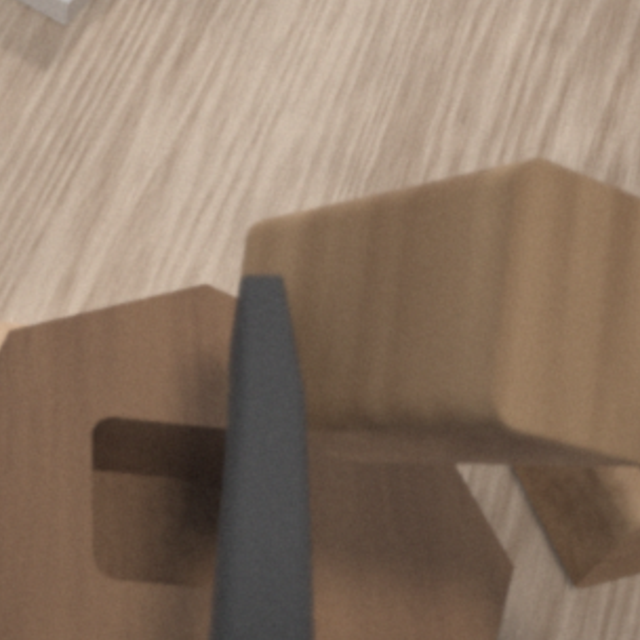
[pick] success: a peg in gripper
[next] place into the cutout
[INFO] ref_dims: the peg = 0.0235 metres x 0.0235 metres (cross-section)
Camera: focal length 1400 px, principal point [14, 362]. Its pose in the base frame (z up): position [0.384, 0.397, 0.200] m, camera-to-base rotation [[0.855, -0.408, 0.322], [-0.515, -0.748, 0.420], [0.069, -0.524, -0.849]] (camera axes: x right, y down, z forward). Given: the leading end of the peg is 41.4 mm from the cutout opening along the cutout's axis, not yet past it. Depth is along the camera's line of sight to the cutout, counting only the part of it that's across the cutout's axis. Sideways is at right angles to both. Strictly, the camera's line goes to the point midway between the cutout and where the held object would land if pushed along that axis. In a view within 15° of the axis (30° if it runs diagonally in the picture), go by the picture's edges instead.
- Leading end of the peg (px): [318, 343]
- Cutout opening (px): [180, 502]
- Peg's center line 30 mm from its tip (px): [538, 321]
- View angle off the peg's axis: 41 degrees
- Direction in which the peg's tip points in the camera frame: [-0.48, 0.05, 0.88]
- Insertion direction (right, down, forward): [-0.17, 0.52, 0.84]
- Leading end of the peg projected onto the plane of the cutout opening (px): [210, 505]
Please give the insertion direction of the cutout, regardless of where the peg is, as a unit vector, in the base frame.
[-0.09, 0.05, -0.99]
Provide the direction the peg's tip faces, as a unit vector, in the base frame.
[-0.15, 0.57, -0.81]
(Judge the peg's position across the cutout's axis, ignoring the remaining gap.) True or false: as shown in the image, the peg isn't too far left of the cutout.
True
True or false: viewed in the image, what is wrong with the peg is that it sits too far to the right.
True
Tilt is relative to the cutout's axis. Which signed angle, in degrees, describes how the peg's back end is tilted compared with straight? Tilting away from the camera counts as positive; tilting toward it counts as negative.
-11°
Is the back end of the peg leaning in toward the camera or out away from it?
toward
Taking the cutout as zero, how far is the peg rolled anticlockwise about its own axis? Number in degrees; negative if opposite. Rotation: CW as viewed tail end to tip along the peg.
0
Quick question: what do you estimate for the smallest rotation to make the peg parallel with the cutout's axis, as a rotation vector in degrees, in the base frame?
[-32, -5, 3]
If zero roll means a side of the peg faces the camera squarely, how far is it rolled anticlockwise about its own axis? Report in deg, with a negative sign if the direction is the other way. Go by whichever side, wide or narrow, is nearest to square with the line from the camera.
-17
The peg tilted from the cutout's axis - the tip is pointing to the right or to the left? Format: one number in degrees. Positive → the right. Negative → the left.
-31
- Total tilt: 32 degrees
